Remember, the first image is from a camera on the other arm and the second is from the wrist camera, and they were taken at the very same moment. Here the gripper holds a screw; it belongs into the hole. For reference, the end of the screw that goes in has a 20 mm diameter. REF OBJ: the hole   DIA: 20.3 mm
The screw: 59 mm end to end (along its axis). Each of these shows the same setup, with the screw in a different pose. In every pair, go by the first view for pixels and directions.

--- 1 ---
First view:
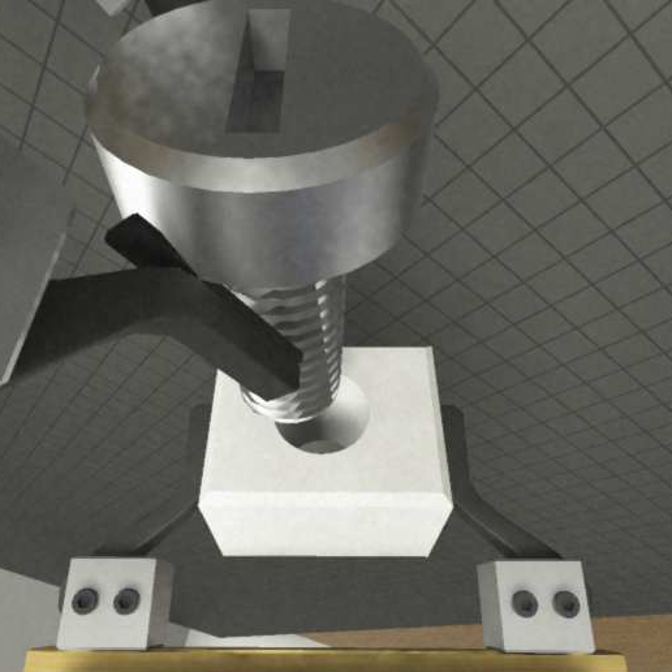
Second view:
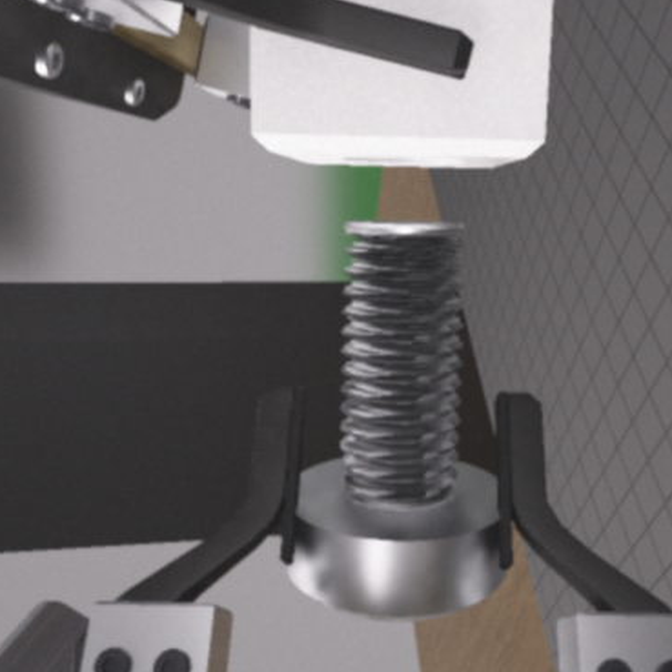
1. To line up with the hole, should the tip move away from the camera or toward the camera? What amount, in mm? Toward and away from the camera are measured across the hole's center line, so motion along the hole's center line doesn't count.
Toward, 0.9 mm
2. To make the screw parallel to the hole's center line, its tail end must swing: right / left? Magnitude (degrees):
0°
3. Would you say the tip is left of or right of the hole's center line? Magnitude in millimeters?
Left, 5.9 mm
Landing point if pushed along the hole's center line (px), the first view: (293, 408)
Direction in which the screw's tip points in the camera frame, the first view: [0.00, 0.56, 0.83]
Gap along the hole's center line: 9.8 mm

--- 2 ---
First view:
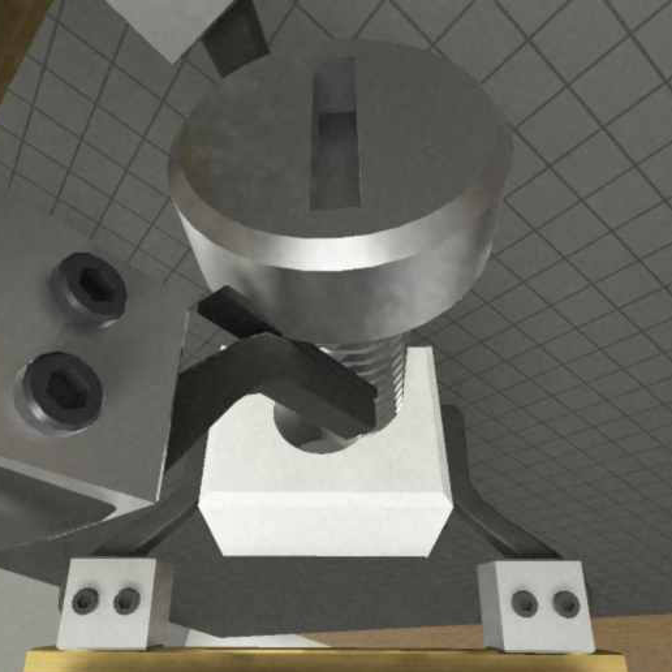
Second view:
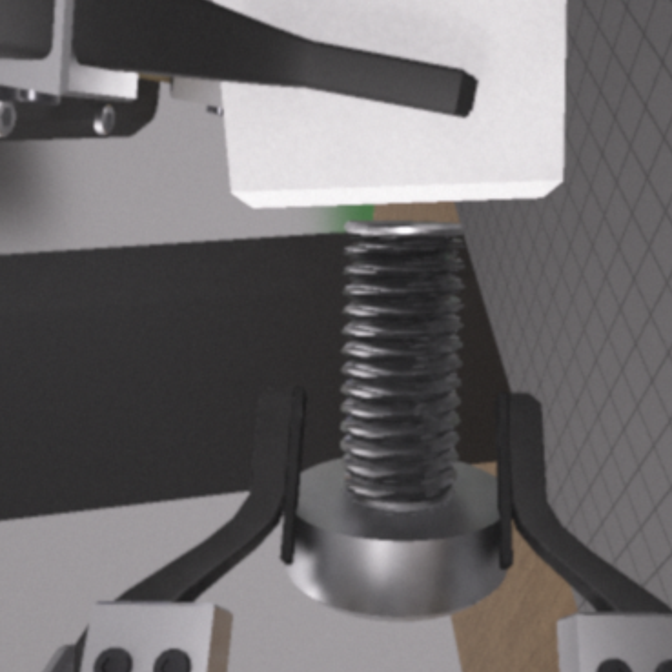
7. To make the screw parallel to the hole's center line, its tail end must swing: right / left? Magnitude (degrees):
Right, 5°
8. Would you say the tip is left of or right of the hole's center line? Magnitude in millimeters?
Right, 6.6 mm
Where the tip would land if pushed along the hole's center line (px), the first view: (352, 411)
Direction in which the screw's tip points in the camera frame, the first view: [0.08, 0.51, 0.86]
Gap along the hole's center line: 5.8 mm

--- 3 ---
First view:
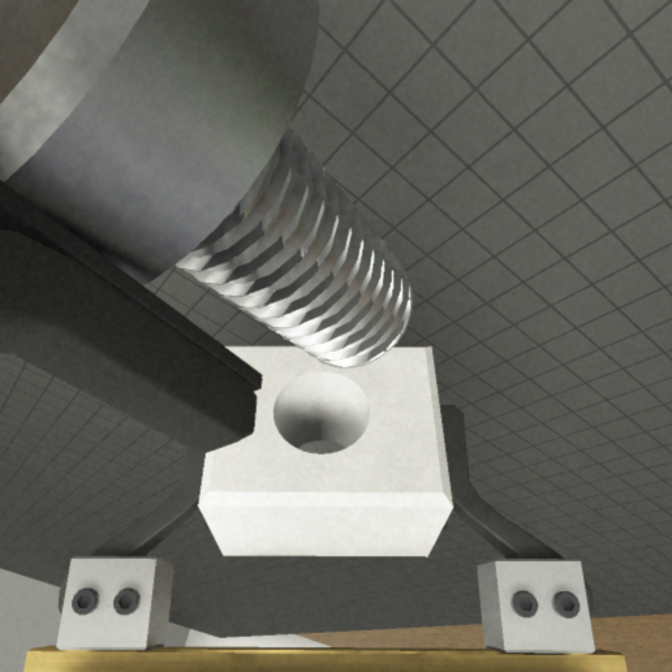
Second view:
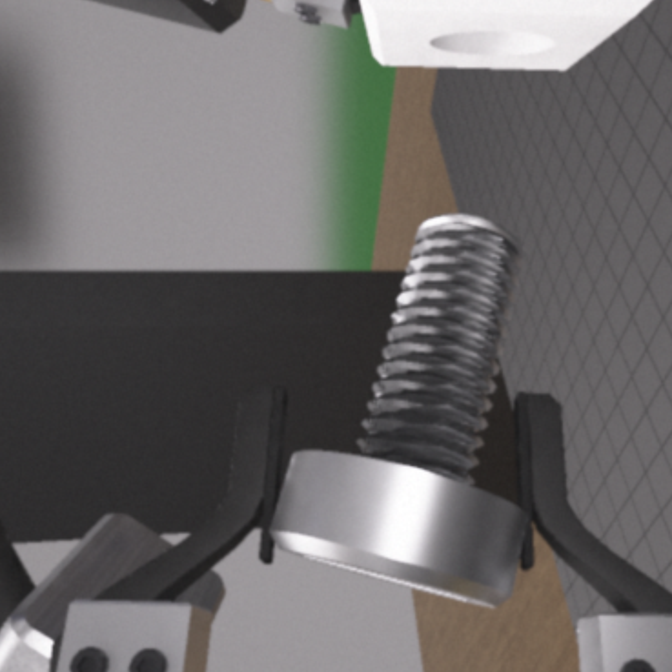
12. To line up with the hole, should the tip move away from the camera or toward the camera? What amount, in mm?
Away, 1.3 mm
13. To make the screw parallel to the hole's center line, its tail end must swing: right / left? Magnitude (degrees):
Right, 29°
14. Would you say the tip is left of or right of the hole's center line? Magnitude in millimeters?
Right, 5.9 mm
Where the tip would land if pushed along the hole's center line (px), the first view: (349, 417)
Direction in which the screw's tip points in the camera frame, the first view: [0.49, 0.28, 0.82]
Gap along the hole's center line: 32.3 mm

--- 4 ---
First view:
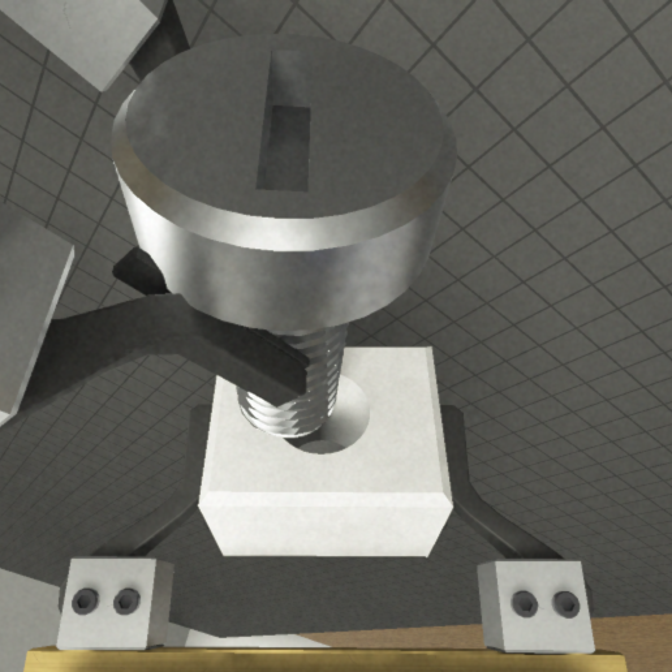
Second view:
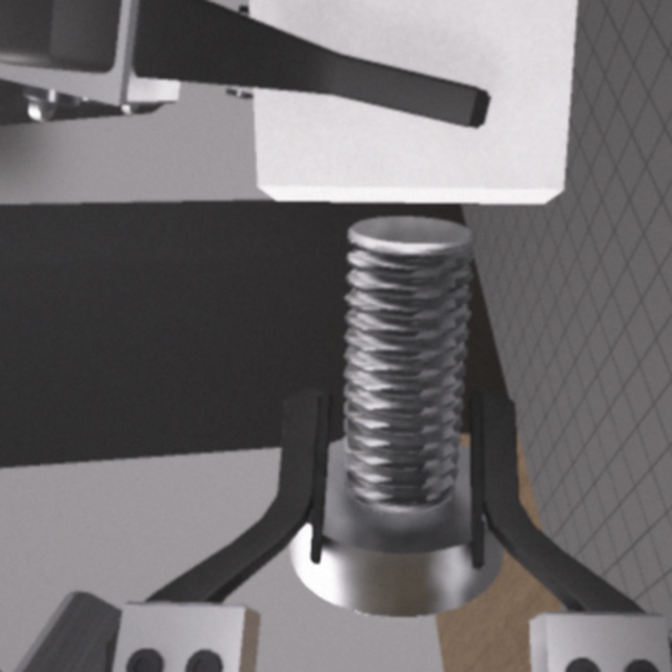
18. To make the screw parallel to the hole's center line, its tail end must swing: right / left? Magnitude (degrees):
Left, 3°
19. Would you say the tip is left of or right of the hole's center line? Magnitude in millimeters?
Left, 6.7 mm
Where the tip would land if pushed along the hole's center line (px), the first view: (289, 412)
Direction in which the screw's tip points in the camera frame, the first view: [-0.06, 0.53, 0.84]
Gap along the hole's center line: 6.2 mm
